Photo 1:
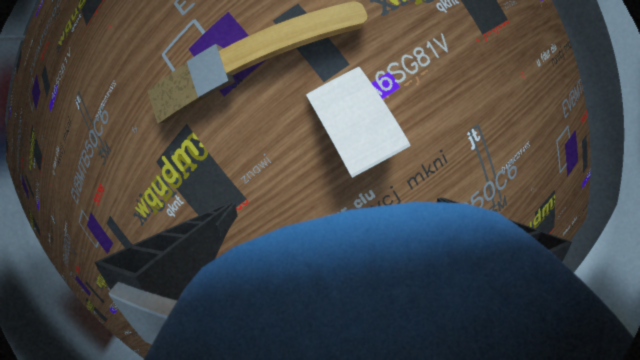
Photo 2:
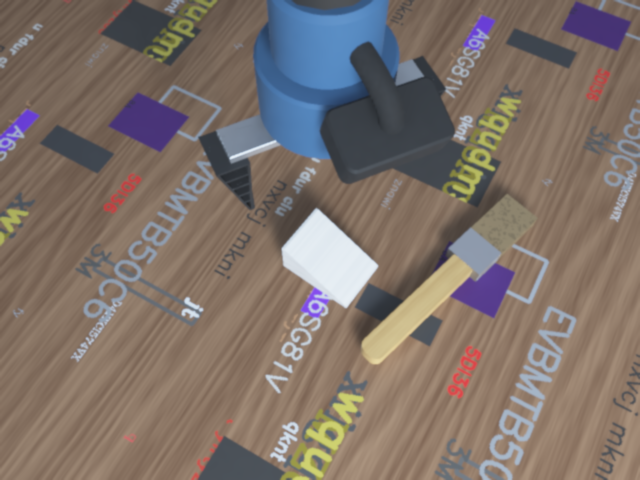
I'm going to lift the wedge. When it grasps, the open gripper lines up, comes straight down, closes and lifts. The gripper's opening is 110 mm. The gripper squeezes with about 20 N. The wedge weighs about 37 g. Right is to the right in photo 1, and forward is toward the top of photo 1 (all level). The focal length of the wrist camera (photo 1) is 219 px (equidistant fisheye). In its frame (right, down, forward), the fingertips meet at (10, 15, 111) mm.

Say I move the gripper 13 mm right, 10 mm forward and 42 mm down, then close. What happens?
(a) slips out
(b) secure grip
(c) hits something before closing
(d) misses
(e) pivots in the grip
a
